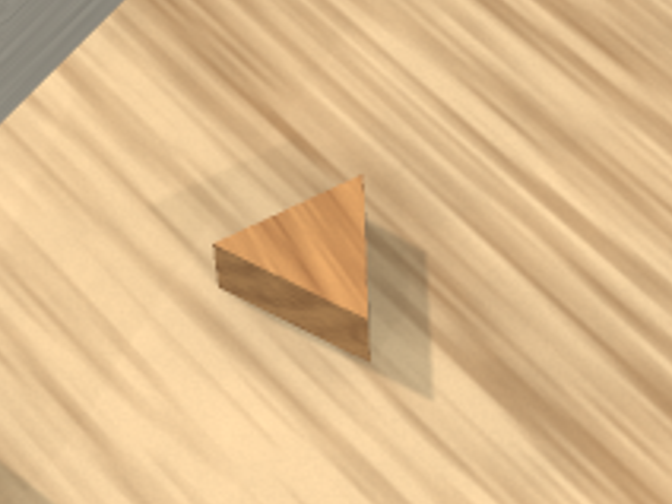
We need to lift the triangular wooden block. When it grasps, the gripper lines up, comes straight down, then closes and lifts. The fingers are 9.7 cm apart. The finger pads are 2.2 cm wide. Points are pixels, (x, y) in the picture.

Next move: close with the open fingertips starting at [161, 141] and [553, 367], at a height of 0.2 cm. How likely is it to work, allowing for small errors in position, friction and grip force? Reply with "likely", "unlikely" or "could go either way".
could go either way
